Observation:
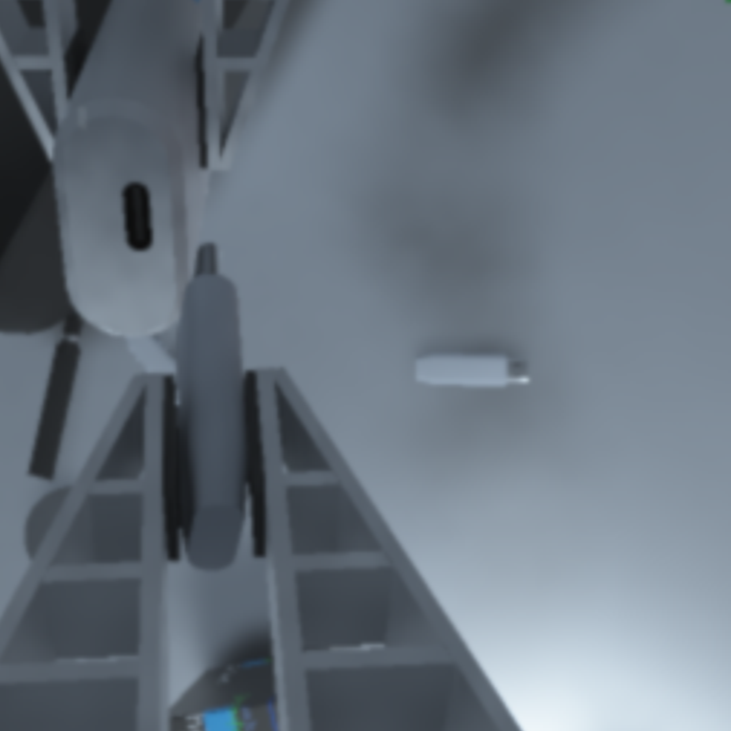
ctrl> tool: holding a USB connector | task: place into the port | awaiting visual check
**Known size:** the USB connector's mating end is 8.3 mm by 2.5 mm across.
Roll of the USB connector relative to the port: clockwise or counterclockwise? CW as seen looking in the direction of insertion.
Clockwise
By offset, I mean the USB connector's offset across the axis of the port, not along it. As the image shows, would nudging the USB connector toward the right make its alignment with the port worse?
Yes
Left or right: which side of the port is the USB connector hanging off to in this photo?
right
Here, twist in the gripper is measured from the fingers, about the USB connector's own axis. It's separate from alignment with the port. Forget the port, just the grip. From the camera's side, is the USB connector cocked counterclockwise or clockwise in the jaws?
clockwise
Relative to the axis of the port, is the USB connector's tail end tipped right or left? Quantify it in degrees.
7° right
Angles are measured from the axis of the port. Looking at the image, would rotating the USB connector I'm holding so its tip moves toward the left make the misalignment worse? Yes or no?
Yes
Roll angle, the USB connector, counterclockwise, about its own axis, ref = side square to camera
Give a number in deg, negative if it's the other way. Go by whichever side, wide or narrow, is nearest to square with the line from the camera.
-10
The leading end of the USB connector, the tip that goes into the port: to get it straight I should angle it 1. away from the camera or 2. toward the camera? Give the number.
1
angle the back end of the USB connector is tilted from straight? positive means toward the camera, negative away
-3°
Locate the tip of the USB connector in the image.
(204, 272)
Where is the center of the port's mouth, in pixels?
(137, 217)
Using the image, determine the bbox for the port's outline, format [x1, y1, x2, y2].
[122, 182, 153, 251]
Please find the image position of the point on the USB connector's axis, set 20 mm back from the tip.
(209, 397)
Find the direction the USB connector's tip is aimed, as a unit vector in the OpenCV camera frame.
[-0.04, -0.63, 0.77]
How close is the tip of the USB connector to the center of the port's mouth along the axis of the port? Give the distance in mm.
6 mm
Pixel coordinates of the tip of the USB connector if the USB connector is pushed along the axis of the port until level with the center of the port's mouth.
(209, 243)
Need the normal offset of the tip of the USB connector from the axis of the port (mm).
9
